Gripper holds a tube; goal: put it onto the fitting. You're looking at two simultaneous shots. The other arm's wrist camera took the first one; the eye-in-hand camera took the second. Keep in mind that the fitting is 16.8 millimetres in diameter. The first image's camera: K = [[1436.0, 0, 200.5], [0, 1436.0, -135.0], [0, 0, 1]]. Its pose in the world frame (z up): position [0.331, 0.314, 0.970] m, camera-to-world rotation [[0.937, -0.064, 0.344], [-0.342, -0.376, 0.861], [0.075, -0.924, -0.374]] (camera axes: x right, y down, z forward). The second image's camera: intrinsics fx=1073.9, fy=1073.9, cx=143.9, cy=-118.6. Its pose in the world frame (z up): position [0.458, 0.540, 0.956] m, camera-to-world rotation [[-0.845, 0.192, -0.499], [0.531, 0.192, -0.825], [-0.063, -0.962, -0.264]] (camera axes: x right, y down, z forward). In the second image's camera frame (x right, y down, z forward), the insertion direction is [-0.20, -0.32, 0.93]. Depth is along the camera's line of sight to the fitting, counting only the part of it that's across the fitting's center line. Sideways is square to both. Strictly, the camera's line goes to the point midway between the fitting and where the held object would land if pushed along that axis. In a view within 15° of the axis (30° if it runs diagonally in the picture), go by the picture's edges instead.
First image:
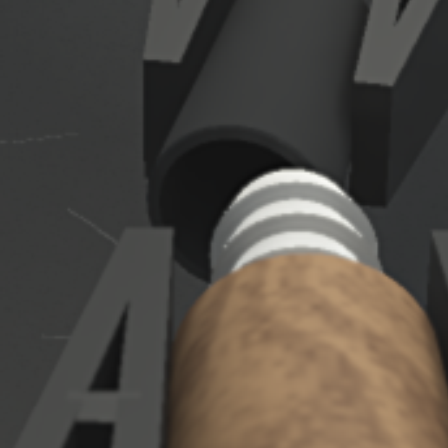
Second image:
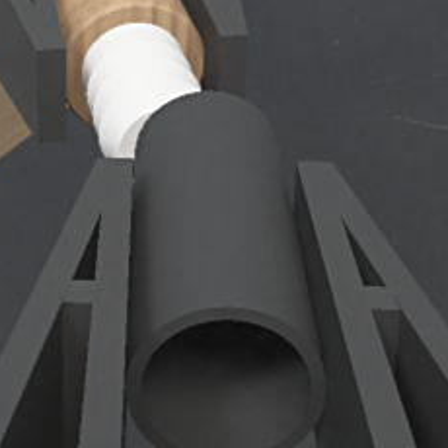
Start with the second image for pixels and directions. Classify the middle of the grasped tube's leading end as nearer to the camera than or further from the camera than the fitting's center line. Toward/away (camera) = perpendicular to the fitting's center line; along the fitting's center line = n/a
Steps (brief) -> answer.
The second image: leading end at (206, 154), fitting at (164, 149)
The first image: leading end at (238, 211), fitting at (291, 226)
Let g be the gap along the axis, d the offset away from the second image's camera, and s the offset to the right in the second image
s ≈ 5.1 mm
In the second image it looks 2.9 mm out along the axis: 0.57 g + 0.82 d - 0.02 s = 2.9
In the first image it looks 1.9 mm out along the axis: 0.53 g - 0.75 d + 0.39 s = 1.9
Solving: g = 2.5 mm, d = 1.9 mm
Final answer: further
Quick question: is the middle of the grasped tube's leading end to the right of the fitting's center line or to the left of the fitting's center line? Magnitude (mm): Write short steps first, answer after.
Leading end at (206, 154), fitting at (164, 149)
Gap along the axis ≈ 2.5 mm
Pushed straight on, it lands at (202, 144)
Its miss has a component of 36.8 px to the right
Scale that way ≈ 7.15 px/mm
Offset = 36.8 / 7.15 = 5.1 mm
Final answer: right, 5.1 mm
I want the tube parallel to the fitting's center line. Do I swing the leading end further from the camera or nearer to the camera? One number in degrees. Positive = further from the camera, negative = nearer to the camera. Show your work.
Leading end at (206, 154)
30 mm back along its center line: (218, 300)
If it were straight, that would be at (273, 301)
The difference has a component of 19.4 px nearer to the camera
At about 6.99 px/mm, that's 19.4 / 6.99 = 2.8 mm
Its tail end leans asin(2.8 / 30) = 5° that way, so its leading end points further from the camera
Final answer: -5
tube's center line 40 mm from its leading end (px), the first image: (297, 47)
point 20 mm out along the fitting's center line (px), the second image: (199, 238)
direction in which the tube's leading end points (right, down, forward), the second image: [0.01, -0.30, 0.95]
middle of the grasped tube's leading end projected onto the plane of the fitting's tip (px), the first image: (238, 224)
